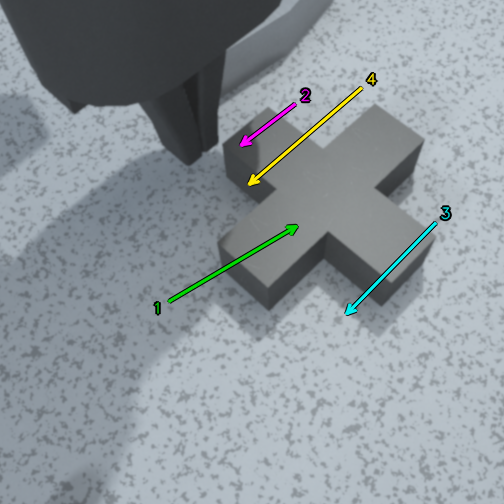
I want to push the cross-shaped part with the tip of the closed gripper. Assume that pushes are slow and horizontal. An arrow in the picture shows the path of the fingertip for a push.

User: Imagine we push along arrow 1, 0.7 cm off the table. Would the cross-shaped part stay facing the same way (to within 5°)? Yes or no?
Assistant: Yes
